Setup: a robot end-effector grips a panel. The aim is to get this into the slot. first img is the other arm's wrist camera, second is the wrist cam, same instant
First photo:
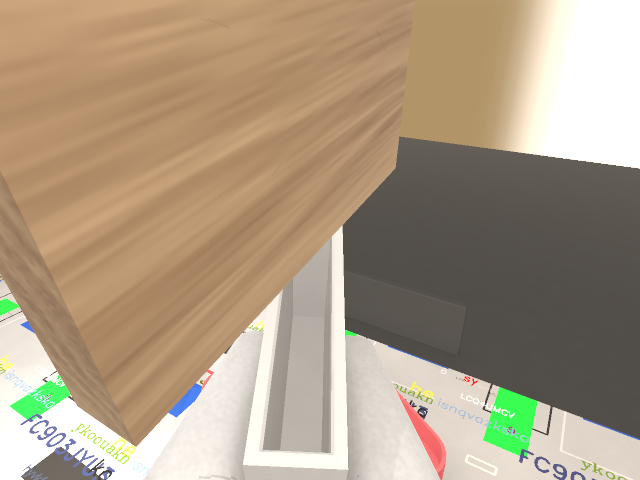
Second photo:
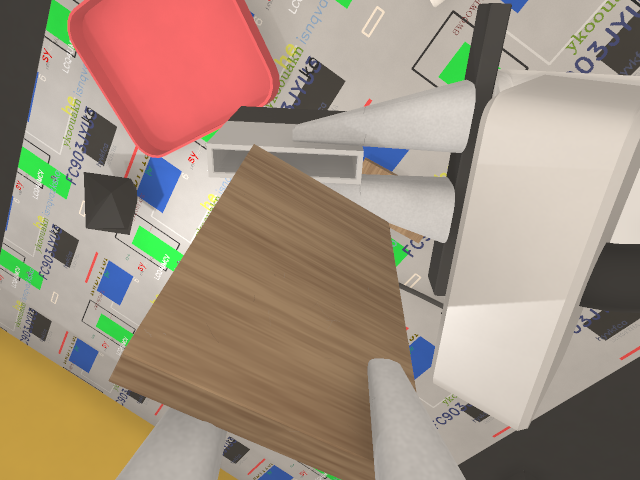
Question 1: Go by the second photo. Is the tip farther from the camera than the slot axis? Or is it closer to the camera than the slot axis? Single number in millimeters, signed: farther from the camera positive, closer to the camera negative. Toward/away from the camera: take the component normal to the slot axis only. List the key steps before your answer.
The second photo: tip at [318, 192], slot at [284, 164]
The first photo: tip at [287, 250], slot at [307, 295]
Let g be the gap along the axis, d the offset away from the second photo's camera, and s the offset to the right in the second photo
s ≈ 12.0 mm
In the second photo it looks 5.0 mm out along the axis: 0.31 g + 0.94 d - 0.12 s = 5.0
In the first photo it looks 4.7 mm out along the axis: 0.69 g + 0.11 d - 0.72 s = 4.7
Solving: g = 19.3 mm, d = 0.5 mm
So: 0.5

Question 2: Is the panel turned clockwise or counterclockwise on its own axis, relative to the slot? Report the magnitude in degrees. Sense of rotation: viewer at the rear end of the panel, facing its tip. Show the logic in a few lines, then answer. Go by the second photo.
Across its tip, its midline runs from [249, 152] to [382, 229]
Matched to the slot, that would run from [241, 187] to [396, 197]
So it's rolled about 28° clockwise
So: Clockwise, 28°

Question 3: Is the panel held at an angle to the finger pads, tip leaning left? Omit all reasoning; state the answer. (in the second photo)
No

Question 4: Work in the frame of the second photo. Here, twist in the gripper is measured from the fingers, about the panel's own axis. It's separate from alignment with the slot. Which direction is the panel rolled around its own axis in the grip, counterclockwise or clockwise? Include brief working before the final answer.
Across its tip, its midline runs from [249, 152] to [382, 229]
Square in the fingers, that would run from [241, 187] to [396, 197]
So it's rolled about 28° clockwise
So: Clockwise

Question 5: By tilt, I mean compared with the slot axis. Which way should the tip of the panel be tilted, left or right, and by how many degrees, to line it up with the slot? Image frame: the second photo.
Left, 2 degrees

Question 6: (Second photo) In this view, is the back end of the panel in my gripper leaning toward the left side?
Yes
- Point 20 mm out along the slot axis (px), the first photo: [310, 186]
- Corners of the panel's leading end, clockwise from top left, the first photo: [78, 408], [356, 159], [395, 169], [136, 448]
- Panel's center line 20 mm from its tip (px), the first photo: [275, 55]
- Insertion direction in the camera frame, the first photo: [-0.04, 0.77, 0.63]
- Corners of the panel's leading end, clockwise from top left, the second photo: [254, 143], [388, 221], [377, 236], [244, 160]
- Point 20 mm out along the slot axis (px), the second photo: [279, 185]
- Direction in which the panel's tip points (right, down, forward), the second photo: [0.06, -0.49, 0.87]
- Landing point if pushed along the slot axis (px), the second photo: [319, 171]
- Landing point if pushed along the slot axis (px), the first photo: [288, 357]

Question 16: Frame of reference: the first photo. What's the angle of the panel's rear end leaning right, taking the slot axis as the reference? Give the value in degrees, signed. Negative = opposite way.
-2

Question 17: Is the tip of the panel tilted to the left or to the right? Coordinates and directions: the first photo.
The tip is tilted to the right.
